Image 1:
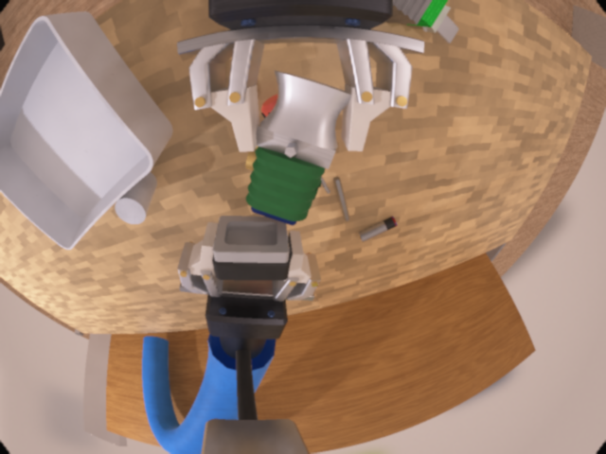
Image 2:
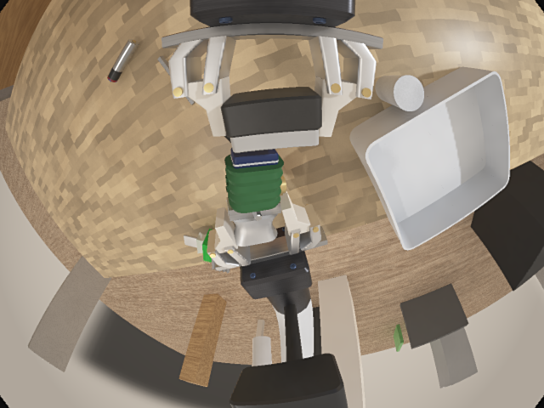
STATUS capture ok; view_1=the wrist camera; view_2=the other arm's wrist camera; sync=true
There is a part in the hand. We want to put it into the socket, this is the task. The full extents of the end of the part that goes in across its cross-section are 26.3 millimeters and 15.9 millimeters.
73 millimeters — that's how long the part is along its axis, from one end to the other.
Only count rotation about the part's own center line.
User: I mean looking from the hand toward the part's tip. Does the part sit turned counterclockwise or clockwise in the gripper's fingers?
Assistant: Clockwise
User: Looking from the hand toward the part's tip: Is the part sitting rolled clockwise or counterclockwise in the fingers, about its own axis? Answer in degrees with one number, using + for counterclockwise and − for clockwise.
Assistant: -10
